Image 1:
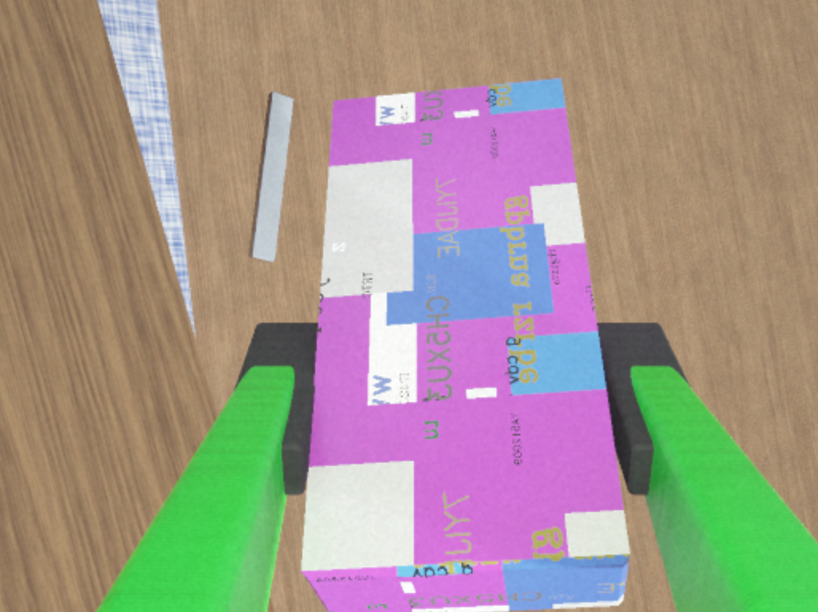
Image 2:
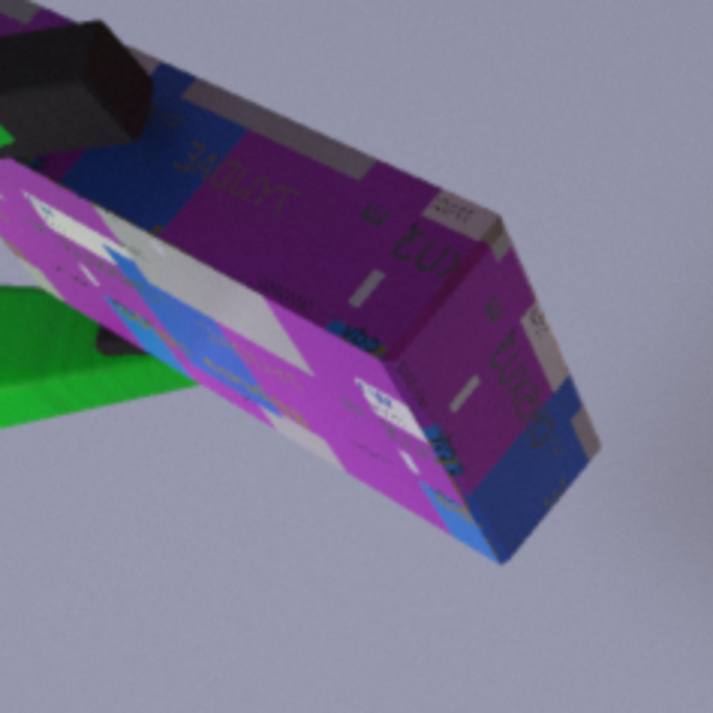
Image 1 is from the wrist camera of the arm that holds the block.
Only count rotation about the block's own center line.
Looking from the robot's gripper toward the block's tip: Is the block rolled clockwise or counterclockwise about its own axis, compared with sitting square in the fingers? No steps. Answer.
counterclockwise

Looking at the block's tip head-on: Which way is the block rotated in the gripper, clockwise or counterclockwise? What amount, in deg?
clockwise, 6.9°

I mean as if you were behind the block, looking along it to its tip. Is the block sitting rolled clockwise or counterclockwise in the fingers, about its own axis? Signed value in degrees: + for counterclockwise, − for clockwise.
6.9
